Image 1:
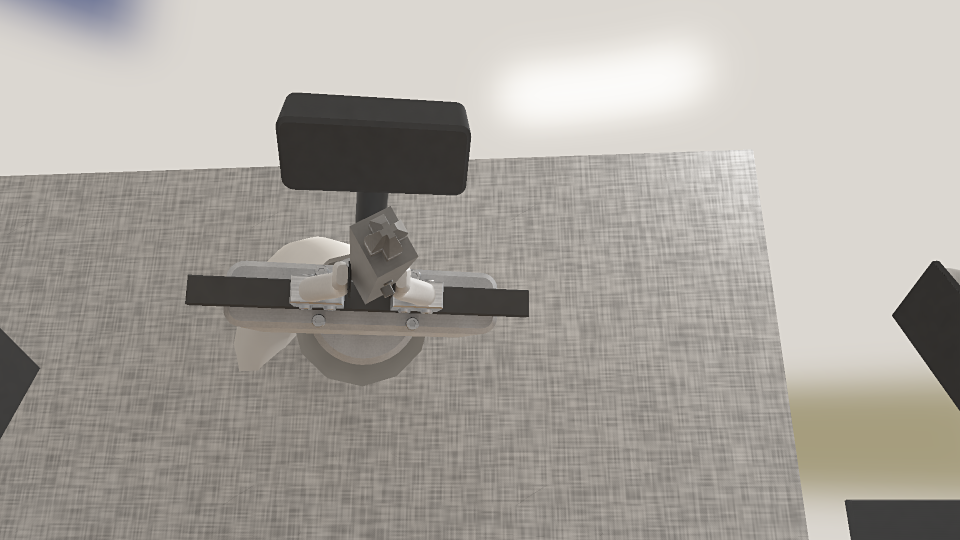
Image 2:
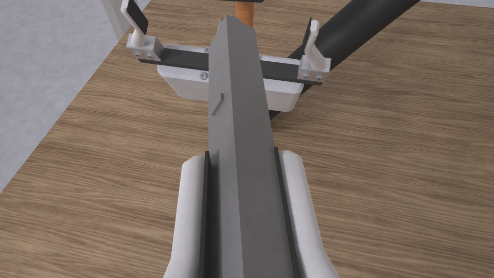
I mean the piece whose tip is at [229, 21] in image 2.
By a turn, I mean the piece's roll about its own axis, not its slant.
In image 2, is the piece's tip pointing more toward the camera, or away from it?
Away
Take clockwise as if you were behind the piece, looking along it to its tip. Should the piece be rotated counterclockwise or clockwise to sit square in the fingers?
Counterclockwise
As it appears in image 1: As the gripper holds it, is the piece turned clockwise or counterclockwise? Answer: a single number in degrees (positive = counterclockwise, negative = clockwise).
31
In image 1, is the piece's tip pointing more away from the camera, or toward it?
Toward
